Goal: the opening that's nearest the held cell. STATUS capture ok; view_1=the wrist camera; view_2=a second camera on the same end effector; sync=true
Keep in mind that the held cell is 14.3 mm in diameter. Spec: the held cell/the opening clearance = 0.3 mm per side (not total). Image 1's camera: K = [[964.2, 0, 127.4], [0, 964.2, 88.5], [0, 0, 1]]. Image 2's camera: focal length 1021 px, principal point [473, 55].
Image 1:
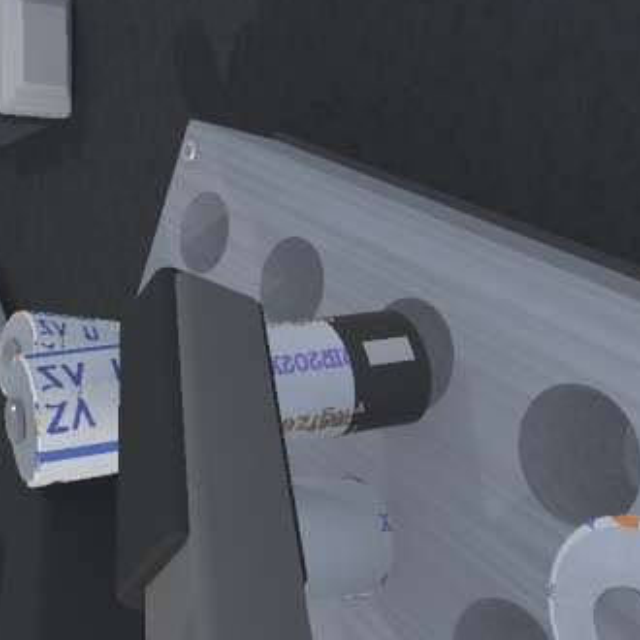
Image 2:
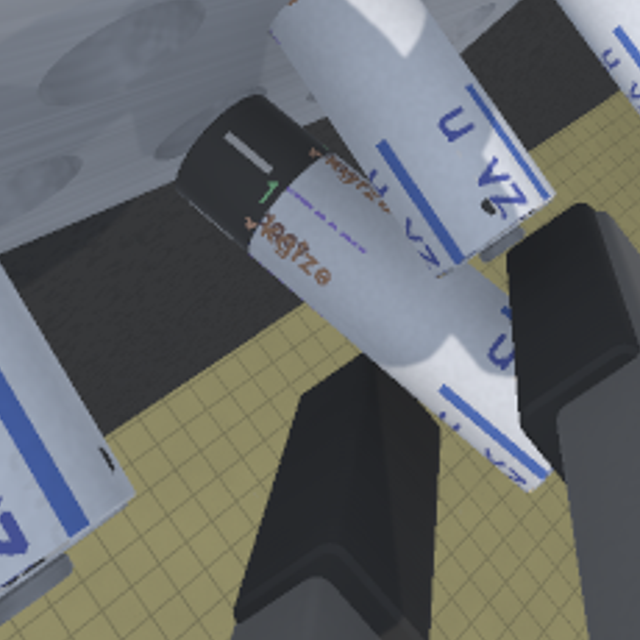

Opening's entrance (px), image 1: [408, 354]
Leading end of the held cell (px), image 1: [398, 365]
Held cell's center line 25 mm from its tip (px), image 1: [223, 390]
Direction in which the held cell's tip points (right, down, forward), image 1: [0.94, -0.02, 0.34]
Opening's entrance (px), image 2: [211, 123]
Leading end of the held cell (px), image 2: [220, 142]
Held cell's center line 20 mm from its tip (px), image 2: [353, 254]
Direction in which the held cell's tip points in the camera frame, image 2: [-0.78, -0.60, 0.19]
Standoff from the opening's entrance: 2.8 mm
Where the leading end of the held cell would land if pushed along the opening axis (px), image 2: [207, 122]
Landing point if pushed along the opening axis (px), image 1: [413, 367]

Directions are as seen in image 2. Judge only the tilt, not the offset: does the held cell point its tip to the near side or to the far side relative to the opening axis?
Far side

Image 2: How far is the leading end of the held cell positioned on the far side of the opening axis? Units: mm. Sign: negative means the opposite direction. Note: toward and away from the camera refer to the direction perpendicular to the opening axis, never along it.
-1.8

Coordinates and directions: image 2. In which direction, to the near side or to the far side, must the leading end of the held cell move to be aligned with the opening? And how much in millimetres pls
1.8 mm to the far side

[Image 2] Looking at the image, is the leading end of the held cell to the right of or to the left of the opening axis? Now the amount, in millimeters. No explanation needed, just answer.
0.3 mm left

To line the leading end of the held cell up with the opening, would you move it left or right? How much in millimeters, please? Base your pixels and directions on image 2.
0.3 mm right
